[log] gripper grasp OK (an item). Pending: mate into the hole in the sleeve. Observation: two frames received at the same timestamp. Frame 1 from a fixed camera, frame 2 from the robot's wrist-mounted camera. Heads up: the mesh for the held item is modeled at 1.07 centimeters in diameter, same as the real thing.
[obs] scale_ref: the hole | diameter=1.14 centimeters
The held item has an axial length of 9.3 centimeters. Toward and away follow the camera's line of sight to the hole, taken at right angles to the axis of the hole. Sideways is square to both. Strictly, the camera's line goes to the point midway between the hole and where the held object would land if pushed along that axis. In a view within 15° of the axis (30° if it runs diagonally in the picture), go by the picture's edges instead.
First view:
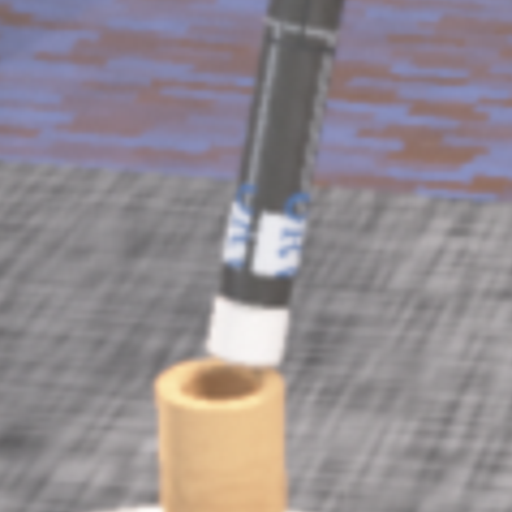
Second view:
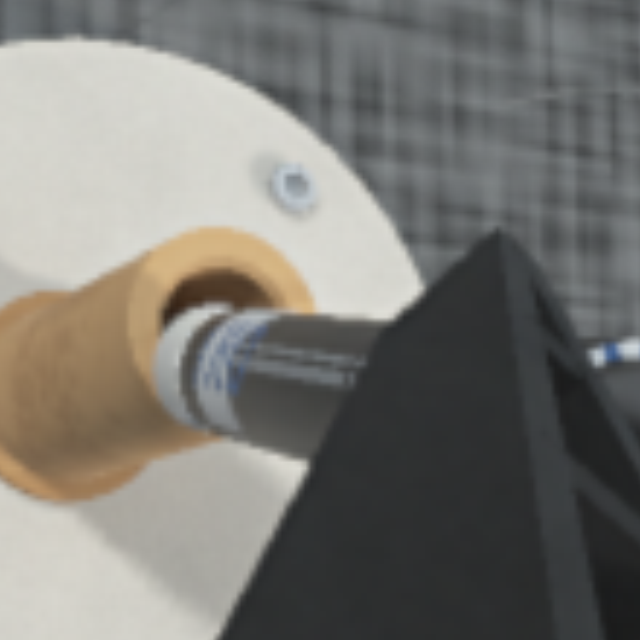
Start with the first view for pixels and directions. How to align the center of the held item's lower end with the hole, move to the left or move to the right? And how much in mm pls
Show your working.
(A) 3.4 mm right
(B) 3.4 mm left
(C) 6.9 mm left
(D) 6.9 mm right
Leading end at (243, 360), hole at (220, 383)
Gap along the axis ≈ 2.3 mm
Pushed straight in, it lands at (243, 374)
Its miss has a component of 23.8 px to the right
Scale that way ≈ 6.9 px/mm
Offset = 23.8 / 6.9 = 3.4 mm
Answer: B

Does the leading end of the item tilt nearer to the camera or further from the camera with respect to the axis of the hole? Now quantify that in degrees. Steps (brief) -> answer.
If it were straight, the item would be seen about 66° from end-on
It's seen about 77° from end-on
Its back end leans 77 - 66 = 11° further from the camera, so its leading end points nearer to the camera
Answer: Nearer, 11°

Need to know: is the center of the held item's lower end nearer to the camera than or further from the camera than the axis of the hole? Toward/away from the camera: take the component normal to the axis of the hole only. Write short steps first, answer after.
The first view: leading end at (243, 360), hole at (220, 383)
The second view: leading end at (212, 368), hole at (227, 329)
Let g be the gap along the axis, d the offset away from the first view's camera, and s the offset to the right in the first view
s ≈ 3.4 mm
In the first view it looks 3.4 mm out along the axis: 0.91 g + 0.4 d = 3.4
In the second view it looks 2.6 mm across the axis (down is positive): 0.99 d - 0.17 s = 2.6
Solving: g = 2.3 mm, d = 3.2 mm
Answer: Further

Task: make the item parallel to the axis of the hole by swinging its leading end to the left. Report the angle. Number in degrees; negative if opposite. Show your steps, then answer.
Leading end at (243, 360)
50 mm back along its center line: (302, 26)
If it were straight, that would be at (234, 34)
The difference has a component of 68.9 px to the right
At about 7.12 px/mm, that's 68.9 / 7.12 = 9.7 mm
Its back end leans asin(9.7 / 50) = 11° that way, so its leading end points to the left
Answer: -11
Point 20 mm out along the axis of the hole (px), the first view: (216, 256)
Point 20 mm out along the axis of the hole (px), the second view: (335, 284)
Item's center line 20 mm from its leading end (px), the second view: (284, 382)
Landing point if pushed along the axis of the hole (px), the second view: (201, 372)
